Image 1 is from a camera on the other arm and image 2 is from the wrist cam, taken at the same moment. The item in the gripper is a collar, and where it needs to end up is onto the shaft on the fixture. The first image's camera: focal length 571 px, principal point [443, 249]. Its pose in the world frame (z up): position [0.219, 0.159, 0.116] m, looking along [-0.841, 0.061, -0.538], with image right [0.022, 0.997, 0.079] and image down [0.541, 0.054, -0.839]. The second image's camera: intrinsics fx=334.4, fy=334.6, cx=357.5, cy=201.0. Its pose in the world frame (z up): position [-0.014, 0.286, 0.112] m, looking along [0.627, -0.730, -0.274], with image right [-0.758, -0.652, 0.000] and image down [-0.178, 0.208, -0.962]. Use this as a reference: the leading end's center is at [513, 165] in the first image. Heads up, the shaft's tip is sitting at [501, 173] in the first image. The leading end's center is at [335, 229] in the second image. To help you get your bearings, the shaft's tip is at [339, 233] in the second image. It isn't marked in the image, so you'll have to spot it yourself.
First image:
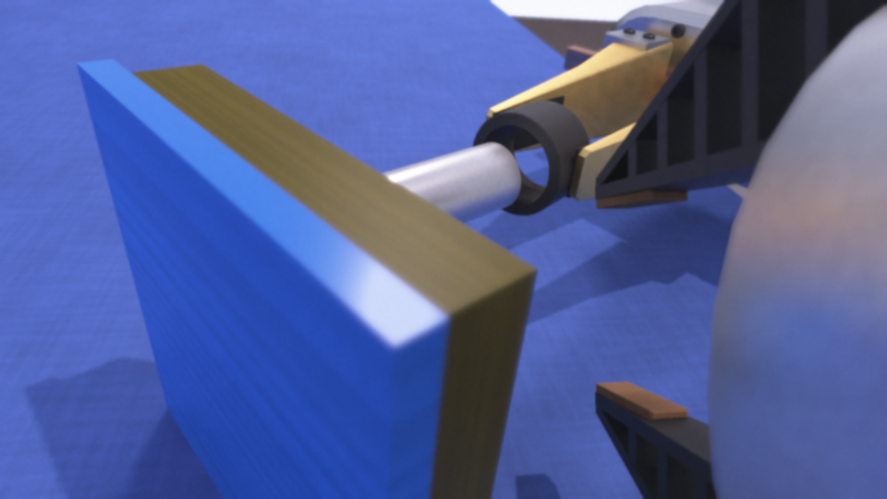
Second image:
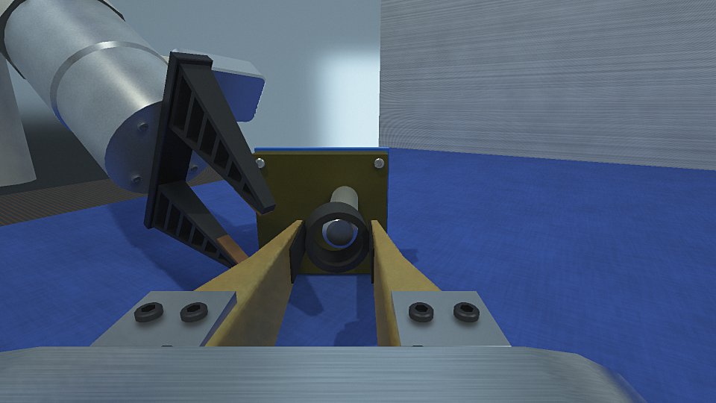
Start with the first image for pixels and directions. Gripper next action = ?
Swing the collar's back end 4° toward the bottom of the picture and 7° toward the viewer, pivoting on its leading end. Shift the collar 2.9 mm away from the viewer. Then slide it straight on.
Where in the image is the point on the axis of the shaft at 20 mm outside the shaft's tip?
[550, 156]
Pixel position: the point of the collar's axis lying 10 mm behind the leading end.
[534, 155]
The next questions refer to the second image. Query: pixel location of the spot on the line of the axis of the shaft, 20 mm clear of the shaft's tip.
[337, 251]
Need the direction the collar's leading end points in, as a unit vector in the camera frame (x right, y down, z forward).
[-0.14, -0.28, 0.95]
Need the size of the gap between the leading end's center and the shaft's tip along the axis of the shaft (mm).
2.0
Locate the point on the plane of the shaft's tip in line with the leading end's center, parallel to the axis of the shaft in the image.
[335, 228]
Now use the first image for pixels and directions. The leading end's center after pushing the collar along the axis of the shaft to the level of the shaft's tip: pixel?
[507, 167]
